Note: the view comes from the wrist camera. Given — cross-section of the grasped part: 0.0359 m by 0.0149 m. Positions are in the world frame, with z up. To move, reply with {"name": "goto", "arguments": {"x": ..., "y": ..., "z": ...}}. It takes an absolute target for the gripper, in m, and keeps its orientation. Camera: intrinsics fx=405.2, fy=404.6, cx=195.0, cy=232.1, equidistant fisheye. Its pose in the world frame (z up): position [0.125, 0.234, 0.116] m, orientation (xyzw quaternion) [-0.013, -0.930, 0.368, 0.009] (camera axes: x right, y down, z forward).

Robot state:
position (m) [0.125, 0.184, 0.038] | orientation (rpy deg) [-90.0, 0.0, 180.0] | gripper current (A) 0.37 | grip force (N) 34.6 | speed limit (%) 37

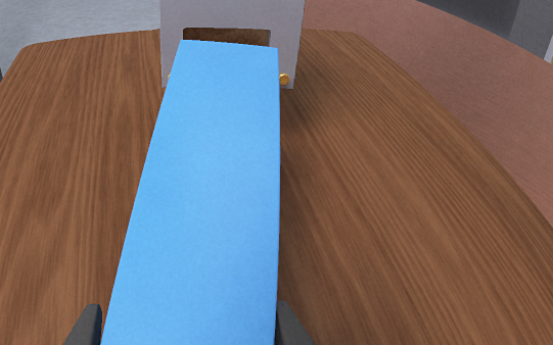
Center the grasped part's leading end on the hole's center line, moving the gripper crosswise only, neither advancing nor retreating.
{"name": "goto", "arguments": {"x": 0.123, "y": 0.184, "z": 0.035}}

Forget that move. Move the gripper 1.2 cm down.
{"name": "goto", "arguments": {"x": 0.125, "y": 0.184, "z": 0.026}}
